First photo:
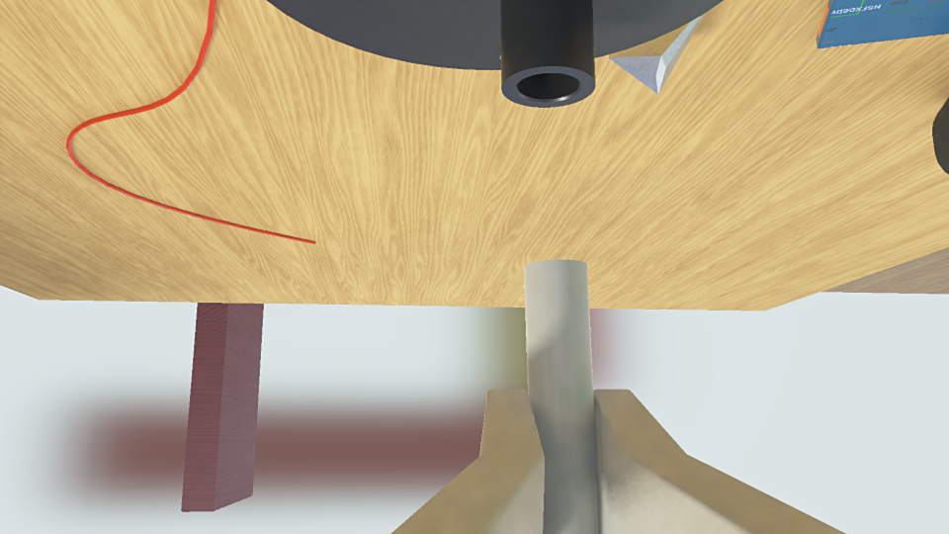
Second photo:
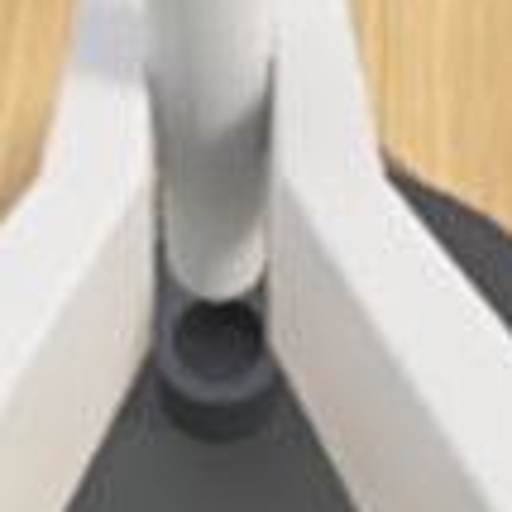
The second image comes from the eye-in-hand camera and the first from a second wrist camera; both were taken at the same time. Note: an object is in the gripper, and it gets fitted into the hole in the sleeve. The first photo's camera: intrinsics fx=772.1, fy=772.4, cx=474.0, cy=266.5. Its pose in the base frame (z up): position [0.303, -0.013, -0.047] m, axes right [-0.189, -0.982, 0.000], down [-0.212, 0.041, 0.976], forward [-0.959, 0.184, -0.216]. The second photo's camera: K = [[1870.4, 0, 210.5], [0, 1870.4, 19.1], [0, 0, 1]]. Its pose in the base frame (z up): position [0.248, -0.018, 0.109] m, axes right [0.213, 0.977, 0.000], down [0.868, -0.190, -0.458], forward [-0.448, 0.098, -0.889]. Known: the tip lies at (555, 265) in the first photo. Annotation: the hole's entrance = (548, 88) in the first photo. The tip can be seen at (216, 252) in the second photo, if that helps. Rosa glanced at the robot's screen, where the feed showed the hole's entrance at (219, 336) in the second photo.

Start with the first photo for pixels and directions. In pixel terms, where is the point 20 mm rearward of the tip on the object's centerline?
(560, 392)

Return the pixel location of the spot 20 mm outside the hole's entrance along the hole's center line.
(550, 201)

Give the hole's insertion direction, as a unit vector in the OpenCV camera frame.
[0.00, -0.98, 0.22]

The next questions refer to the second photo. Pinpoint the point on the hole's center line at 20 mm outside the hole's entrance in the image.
(220, 280)

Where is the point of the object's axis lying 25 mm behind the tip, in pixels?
(212, 150)

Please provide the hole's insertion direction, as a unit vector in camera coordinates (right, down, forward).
[0.00, 0.46, 0.89]

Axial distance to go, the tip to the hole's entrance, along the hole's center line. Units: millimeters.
31.0 mm

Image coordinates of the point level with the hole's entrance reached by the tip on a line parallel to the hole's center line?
(216, 343)

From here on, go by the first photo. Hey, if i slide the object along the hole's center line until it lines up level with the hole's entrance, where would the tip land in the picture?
(551, 86)

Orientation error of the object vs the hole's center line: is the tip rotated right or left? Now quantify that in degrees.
1° left

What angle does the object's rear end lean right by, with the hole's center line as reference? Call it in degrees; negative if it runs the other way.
+1
